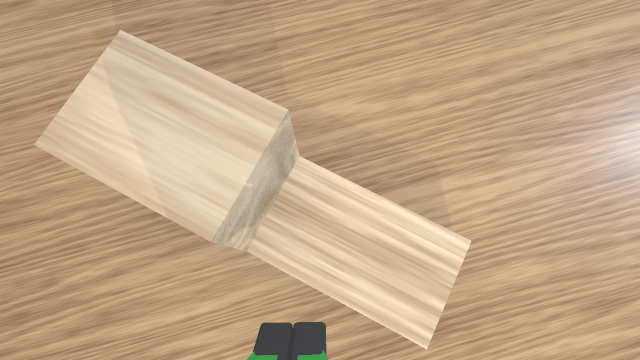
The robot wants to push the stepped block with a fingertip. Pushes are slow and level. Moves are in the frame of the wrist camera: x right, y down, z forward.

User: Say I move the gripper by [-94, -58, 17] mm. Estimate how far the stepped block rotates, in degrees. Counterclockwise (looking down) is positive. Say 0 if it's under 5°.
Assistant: 0

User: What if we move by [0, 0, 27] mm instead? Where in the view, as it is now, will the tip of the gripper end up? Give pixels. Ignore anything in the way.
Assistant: [299, 303]

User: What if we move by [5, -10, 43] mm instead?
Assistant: [313, 264]
